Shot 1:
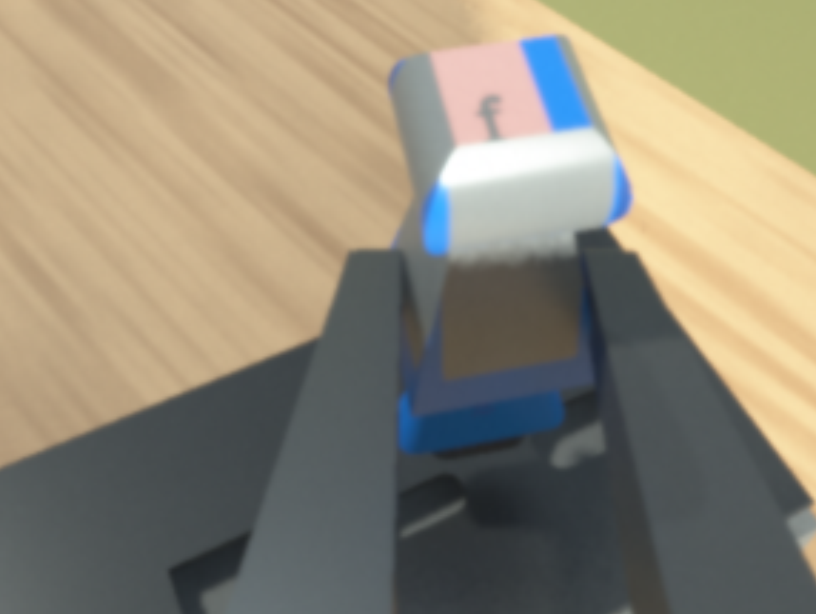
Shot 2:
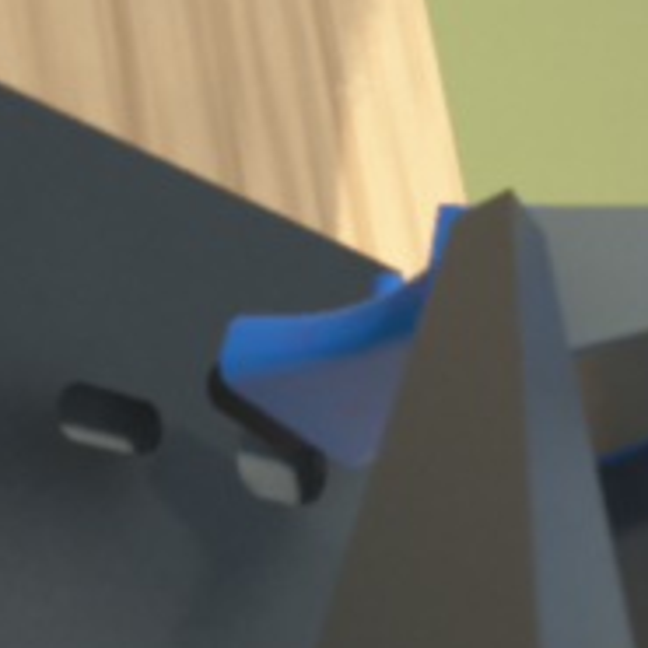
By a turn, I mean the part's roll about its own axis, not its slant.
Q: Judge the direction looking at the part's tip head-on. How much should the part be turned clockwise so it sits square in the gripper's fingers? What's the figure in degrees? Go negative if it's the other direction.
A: -11
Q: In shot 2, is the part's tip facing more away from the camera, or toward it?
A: away
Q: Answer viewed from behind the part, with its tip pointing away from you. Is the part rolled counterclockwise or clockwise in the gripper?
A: counterclockwise
